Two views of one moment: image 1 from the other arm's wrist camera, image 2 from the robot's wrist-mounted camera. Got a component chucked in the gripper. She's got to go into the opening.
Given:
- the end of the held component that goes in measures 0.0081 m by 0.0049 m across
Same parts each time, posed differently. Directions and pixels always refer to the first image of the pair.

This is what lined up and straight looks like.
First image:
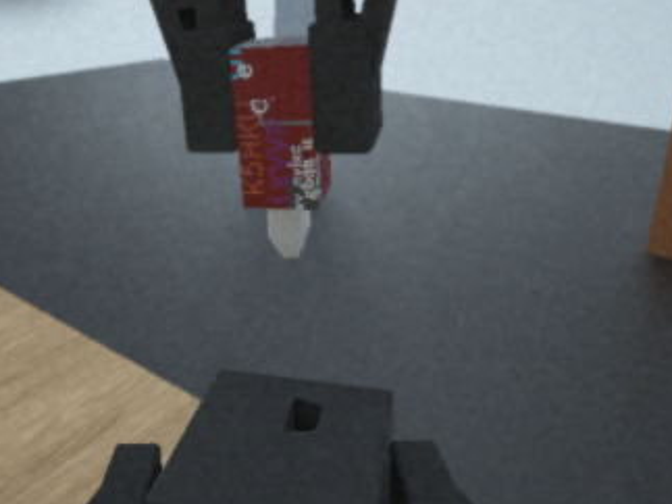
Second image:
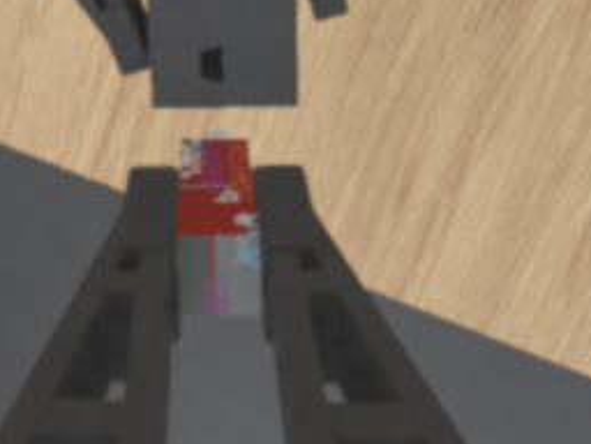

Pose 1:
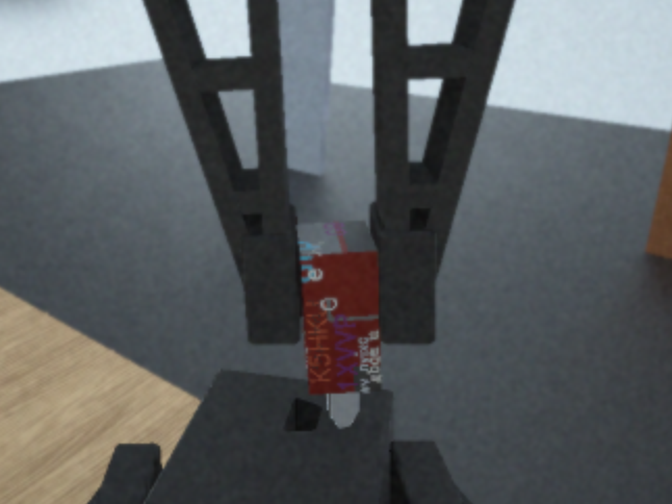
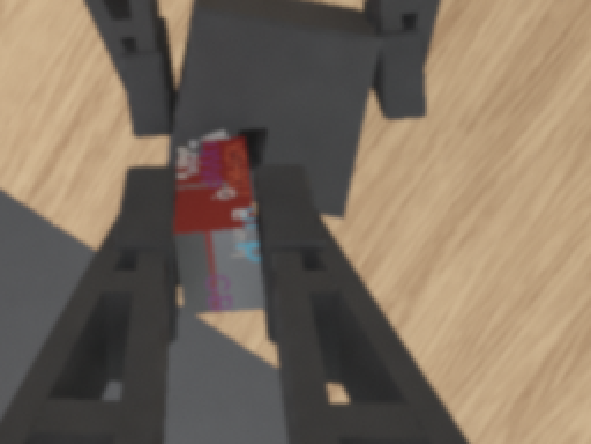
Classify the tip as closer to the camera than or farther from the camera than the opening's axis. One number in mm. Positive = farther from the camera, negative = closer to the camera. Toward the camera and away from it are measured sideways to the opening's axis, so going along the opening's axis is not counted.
-1.3
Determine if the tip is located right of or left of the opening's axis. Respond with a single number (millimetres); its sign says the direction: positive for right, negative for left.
6.2
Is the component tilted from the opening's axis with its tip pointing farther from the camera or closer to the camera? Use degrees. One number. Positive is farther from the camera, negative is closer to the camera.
0.0

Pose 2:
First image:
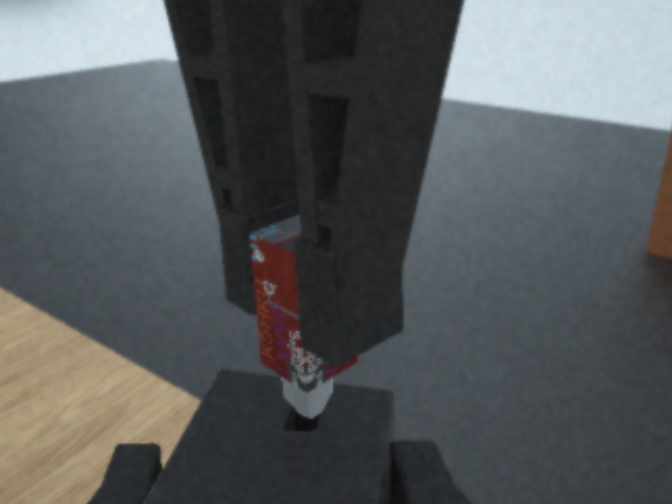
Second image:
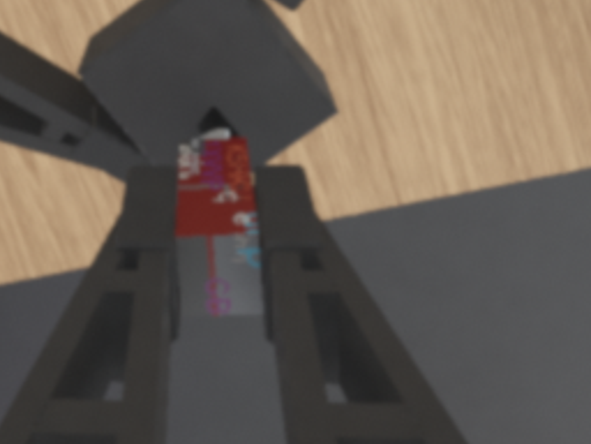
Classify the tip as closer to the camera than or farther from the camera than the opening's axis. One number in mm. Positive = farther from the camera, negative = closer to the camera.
0.3
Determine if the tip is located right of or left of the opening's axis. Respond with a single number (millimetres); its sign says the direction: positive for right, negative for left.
1.4
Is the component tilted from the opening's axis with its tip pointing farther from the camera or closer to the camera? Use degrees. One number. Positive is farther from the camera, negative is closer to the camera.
0.0

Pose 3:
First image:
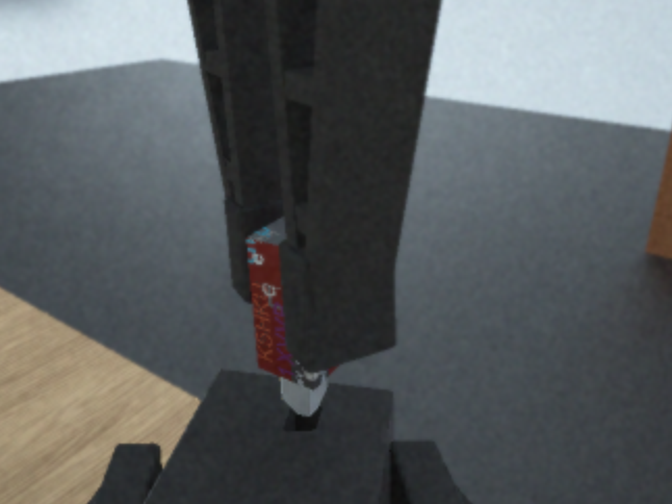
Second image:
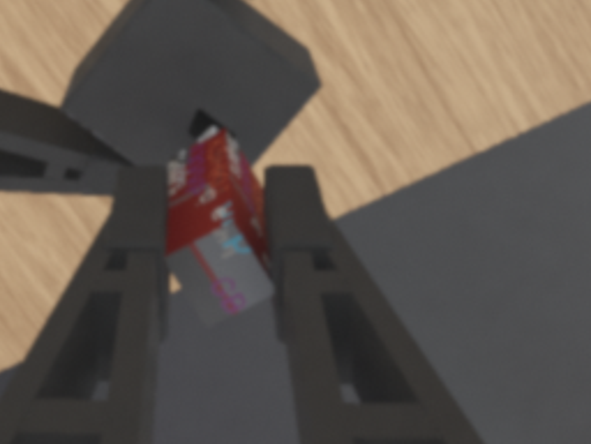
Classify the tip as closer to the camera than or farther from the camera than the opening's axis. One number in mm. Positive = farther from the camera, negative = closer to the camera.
1.3
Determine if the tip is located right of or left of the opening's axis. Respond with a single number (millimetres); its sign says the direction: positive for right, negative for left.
0.8
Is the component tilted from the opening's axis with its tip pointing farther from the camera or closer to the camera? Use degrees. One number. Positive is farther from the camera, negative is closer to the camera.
0.0

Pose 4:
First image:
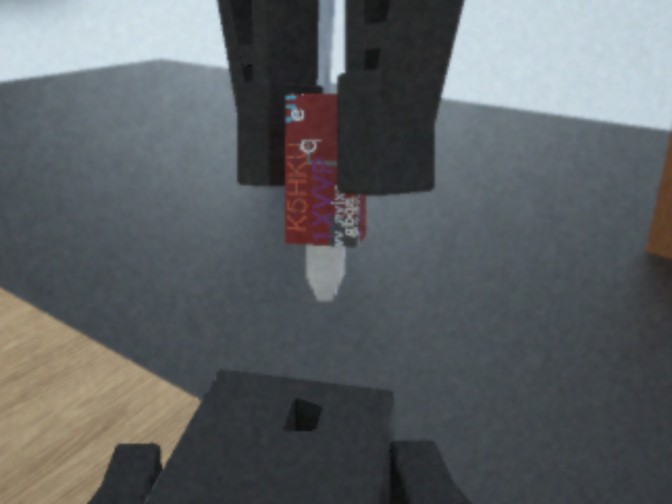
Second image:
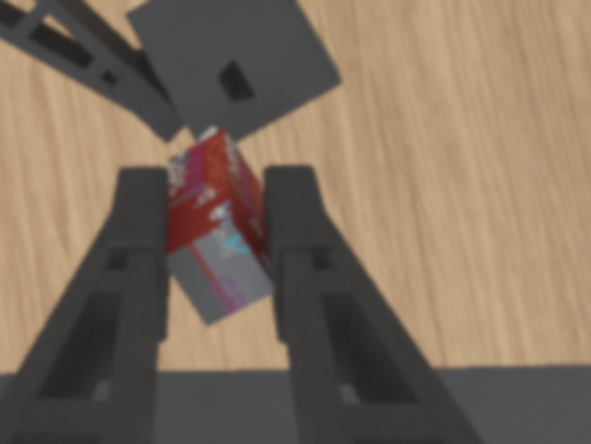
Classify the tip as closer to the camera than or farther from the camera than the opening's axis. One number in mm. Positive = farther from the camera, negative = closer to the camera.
2.2
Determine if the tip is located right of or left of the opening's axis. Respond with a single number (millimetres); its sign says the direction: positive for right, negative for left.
4.7
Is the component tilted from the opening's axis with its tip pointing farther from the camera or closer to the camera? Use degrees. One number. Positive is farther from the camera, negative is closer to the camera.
-14.9
